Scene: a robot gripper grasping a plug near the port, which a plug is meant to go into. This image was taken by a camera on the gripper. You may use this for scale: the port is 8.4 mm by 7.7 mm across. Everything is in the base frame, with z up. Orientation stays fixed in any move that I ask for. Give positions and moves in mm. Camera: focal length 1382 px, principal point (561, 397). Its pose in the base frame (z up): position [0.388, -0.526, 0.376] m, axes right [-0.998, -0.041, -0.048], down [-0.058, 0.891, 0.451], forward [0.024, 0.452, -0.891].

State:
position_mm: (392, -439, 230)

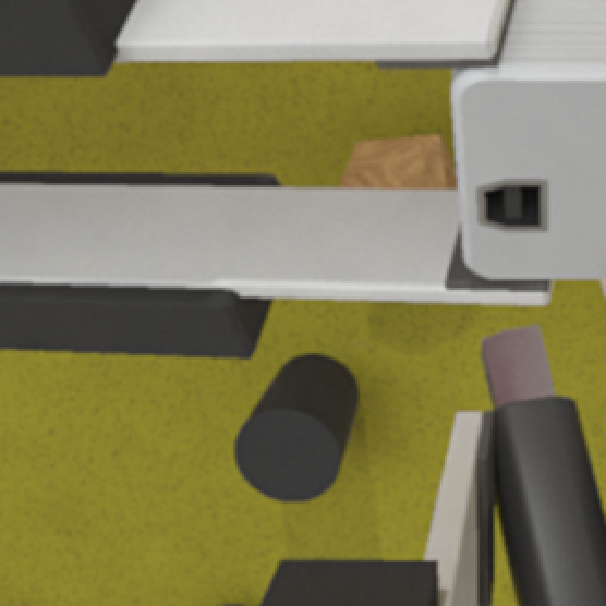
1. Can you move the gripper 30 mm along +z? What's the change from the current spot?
(0, 0, 30)
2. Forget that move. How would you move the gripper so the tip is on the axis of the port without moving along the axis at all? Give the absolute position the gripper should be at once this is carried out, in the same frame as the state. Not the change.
(392, -439, 230)
